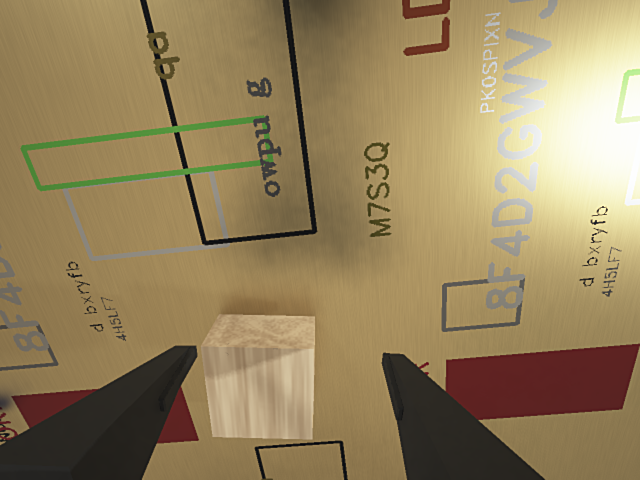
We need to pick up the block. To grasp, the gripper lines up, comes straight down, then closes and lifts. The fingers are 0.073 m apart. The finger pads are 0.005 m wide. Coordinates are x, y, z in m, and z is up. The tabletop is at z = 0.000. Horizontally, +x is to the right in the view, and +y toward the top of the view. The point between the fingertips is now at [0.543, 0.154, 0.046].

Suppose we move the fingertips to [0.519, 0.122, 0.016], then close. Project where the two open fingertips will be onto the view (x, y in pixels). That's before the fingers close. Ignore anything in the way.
[182, 361] and [322, 367]

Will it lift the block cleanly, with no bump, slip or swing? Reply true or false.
true

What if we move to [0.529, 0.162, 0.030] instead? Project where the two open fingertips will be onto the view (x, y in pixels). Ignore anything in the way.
[178, 309] and [345, 316]

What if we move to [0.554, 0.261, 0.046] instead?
[188, 35] and [448, 46]
